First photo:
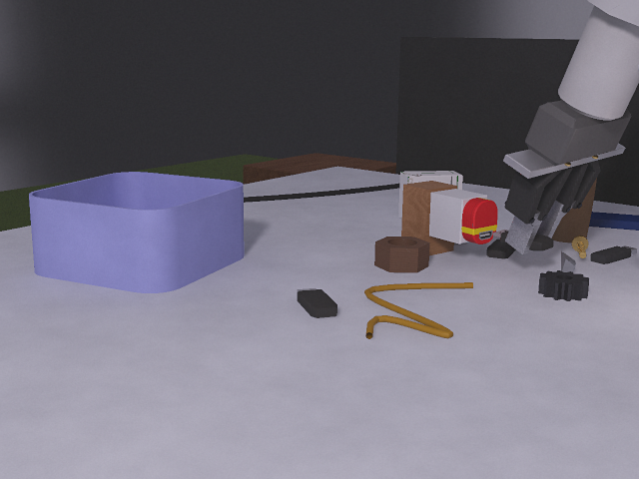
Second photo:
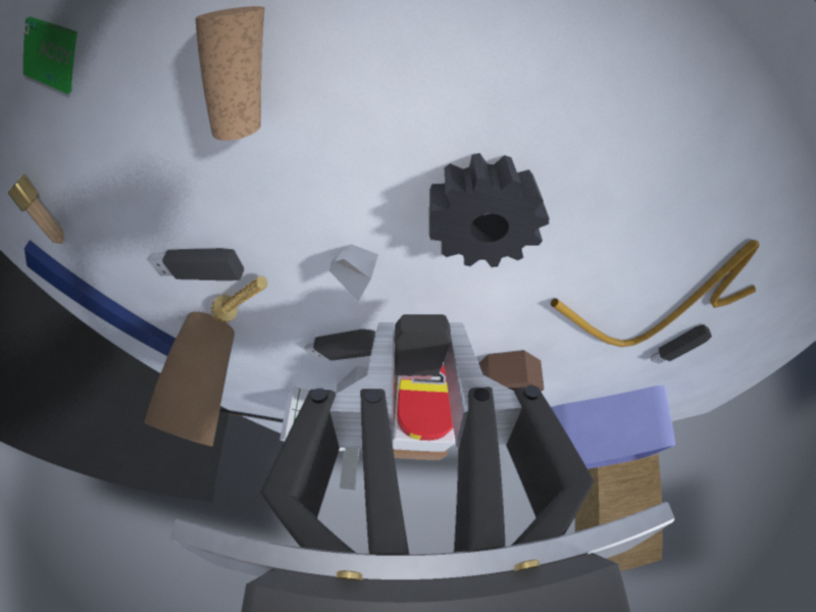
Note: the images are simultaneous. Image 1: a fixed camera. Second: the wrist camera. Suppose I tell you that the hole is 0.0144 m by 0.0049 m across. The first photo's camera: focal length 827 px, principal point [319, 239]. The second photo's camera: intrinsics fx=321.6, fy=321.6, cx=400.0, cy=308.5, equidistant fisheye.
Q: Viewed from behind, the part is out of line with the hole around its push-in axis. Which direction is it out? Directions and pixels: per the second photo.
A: Counterclockwise
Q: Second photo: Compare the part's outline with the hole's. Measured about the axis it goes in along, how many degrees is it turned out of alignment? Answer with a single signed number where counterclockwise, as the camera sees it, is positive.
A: +3.9 degrees
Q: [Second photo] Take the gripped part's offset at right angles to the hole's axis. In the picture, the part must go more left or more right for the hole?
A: More right
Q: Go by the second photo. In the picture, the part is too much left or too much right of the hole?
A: Too much left
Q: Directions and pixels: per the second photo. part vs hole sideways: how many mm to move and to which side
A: 6 mm, right
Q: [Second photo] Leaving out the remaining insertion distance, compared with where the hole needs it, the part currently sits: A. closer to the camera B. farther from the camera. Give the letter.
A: A
